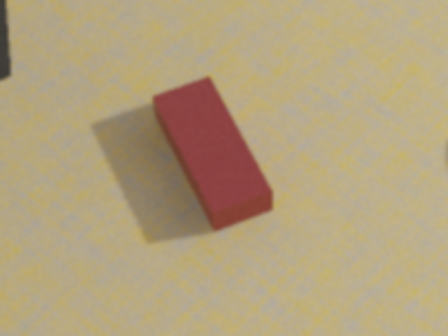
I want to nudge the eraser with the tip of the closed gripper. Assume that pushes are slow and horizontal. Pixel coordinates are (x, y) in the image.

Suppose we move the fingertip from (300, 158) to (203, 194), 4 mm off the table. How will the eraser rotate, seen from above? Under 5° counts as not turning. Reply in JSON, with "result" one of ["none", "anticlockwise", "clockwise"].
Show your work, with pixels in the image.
In the image, it goes mostly left.
The center of mass is at (211, 152).
The push's line passes below the center of mass.
Pushing left, below the center of mass, turns it clockwise.
Answer: {"result": "clockwise"}
